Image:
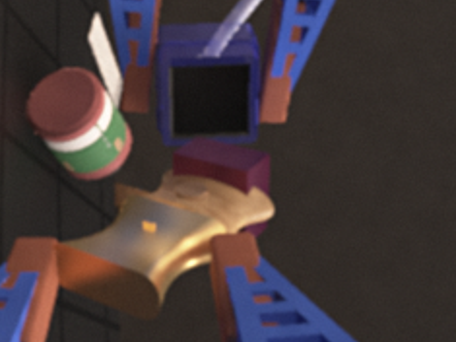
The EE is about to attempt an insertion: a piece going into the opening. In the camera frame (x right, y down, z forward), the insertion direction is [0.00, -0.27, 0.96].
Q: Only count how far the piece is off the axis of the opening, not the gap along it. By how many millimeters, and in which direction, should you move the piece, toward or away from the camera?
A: 1.6 mm away from the camera
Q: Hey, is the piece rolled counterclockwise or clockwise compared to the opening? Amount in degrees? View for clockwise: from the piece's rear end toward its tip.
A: 0.0°
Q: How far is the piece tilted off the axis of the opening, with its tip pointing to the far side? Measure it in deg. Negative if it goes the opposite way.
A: 10.3
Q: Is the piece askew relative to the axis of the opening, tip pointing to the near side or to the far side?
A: far side
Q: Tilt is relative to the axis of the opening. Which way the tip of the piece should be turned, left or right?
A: It should be turned to the left.
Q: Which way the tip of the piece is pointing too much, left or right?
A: It points too much to the right.
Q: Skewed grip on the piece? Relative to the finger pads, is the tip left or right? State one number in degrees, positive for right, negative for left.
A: 34.5
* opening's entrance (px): (209, 101)
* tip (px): (234, 180)
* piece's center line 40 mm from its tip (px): (129, 260)
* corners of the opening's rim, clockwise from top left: (171, 68), (247, 65), (246, 133), (173, 136)
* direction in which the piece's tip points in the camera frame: [0.57, -0.19, 0.80]
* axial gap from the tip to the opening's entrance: 47.2 mm
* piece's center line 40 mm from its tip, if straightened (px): (254, 288)
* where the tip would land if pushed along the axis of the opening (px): (217, 95)
